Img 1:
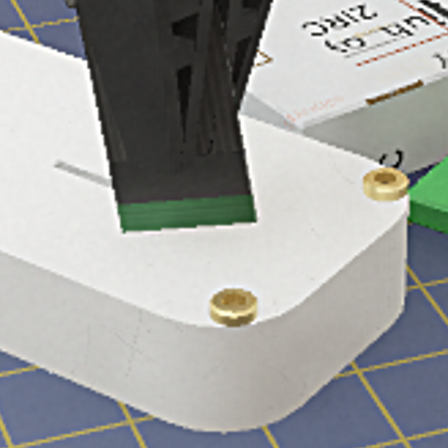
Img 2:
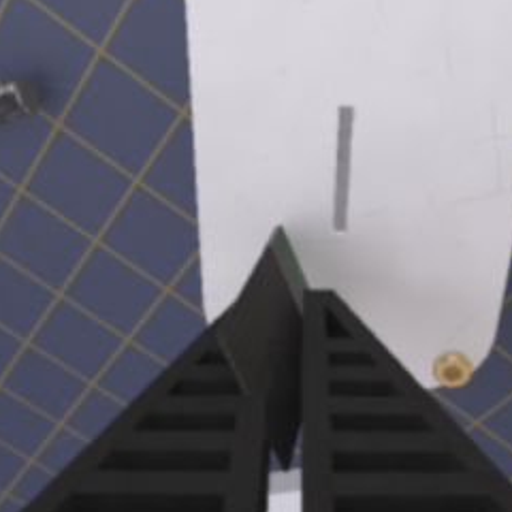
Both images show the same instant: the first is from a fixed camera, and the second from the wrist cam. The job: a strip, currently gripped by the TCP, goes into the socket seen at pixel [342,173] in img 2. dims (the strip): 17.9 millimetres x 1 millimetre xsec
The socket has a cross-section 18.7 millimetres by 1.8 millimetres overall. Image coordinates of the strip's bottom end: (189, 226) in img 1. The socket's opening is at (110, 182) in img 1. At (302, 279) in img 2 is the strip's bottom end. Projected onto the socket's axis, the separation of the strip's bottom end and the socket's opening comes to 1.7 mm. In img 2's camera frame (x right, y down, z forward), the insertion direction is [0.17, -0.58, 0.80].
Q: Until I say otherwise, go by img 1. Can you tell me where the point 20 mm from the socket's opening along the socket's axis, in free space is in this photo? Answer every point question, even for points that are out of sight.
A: (104, 49)
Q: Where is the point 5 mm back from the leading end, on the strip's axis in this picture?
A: (182, 191)
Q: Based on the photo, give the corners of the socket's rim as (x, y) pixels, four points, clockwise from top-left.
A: (52, 164), (60, 159), (170, 200), (162, 206)
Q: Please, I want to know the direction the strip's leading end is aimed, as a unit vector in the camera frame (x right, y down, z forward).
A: [0.15, 0.89, 0.42]
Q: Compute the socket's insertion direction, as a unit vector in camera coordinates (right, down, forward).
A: [0.00, 0.85, 0.53]
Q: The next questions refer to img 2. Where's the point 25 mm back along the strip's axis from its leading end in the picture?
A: (274, 350)
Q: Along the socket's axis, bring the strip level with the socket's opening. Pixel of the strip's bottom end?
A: (304, 273)
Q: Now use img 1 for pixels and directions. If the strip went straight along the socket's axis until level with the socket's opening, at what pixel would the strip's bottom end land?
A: (189, 237)
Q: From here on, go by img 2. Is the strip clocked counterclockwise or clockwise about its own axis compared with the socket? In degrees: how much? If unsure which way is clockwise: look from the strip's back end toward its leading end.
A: Counterclockwise, 26.2 deg
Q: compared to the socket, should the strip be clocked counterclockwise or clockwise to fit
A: clockwise
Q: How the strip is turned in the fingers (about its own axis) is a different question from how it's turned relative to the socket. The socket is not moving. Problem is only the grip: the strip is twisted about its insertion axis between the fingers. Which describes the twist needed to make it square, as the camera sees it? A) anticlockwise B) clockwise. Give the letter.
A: B
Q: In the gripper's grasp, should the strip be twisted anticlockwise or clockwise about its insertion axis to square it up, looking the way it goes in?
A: Clockwise
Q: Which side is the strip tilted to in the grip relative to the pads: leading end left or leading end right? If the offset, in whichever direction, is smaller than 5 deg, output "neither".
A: Right
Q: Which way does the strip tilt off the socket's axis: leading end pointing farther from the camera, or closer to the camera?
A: Farther
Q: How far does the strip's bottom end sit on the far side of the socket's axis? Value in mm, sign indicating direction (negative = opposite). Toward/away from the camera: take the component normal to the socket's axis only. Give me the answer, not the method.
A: 17.5
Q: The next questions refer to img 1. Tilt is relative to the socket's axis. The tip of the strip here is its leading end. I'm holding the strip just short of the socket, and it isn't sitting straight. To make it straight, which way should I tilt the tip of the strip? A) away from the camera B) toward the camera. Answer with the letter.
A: A
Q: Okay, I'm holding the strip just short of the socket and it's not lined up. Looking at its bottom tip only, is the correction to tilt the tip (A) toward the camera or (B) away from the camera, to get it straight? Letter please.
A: B
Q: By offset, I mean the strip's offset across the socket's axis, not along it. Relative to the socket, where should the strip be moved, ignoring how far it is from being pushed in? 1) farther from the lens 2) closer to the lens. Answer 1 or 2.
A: 1
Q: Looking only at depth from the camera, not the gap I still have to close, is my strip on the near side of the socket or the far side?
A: It's on the near side.
